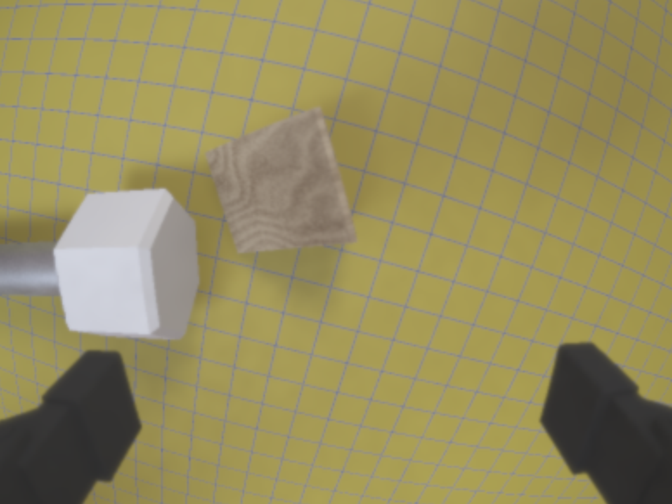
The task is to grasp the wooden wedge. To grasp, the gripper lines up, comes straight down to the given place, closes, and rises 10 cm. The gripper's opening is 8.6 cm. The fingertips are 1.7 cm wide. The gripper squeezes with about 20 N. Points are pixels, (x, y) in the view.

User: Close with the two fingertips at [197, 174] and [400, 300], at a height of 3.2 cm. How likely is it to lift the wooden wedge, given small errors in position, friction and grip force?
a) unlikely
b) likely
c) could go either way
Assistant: a
